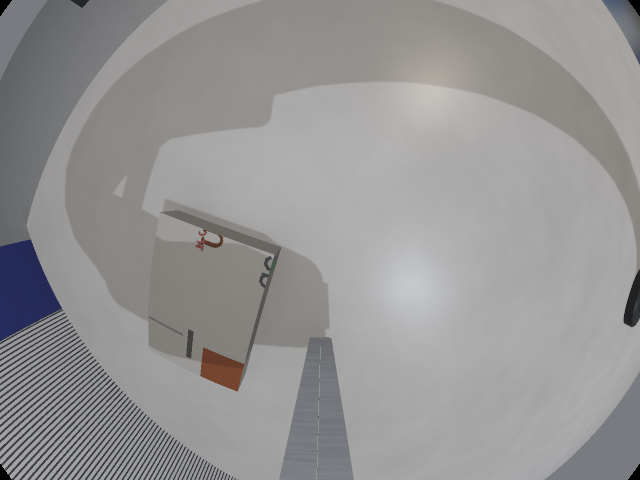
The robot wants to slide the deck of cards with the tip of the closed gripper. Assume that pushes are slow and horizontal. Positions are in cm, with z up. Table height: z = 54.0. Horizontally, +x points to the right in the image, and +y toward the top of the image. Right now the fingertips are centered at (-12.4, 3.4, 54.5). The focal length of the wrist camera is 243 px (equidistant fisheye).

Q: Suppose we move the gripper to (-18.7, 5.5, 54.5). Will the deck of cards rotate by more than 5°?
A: No
